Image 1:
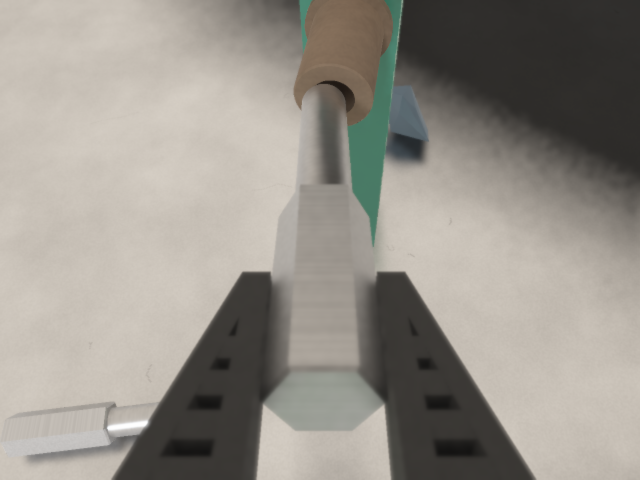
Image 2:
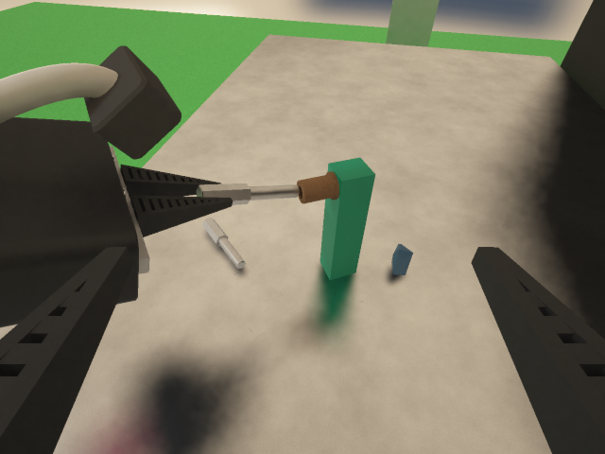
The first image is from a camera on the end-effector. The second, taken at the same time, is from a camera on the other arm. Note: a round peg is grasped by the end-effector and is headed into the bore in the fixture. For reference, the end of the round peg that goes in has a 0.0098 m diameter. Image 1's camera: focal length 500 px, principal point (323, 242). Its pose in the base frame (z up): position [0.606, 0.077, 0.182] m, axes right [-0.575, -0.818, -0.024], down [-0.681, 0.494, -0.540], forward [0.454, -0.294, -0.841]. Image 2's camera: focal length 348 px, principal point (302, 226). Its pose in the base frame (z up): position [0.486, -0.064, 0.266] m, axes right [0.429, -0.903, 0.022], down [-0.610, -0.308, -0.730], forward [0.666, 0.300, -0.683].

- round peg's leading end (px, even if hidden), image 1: (323, 103)
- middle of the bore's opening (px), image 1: (332, 98)
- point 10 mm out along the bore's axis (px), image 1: (325, 129)
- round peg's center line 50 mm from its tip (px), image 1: (323, 250)
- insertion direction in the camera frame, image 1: [0.16, -0.83, 0.53]
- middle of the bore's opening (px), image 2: (300, 192)
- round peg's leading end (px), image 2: (296, 191)
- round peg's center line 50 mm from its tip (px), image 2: (235, 194)
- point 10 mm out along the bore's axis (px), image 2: (287, 194)
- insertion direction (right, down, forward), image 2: [0.94, -0.22, 0.27]
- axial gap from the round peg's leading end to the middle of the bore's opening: 2.3 mm
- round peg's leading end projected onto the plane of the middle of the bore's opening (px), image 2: (299, 190)
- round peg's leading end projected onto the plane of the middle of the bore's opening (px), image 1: (325, 96)

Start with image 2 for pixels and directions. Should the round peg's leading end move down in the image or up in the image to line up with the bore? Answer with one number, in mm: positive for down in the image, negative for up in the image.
1.5

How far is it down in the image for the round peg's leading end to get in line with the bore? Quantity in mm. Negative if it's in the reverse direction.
1.5

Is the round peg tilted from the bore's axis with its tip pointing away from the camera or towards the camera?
away

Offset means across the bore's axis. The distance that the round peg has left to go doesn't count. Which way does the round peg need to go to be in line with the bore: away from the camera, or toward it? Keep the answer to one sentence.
It needs to go toward the camera.

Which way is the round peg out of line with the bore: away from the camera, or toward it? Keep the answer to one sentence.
It is out of line away from the camera.

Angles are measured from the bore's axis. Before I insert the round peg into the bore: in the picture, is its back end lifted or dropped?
Lifted

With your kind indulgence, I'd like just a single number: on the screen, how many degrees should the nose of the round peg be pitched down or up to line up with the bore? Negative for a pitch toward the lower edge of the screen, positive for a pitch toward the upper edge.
+7°
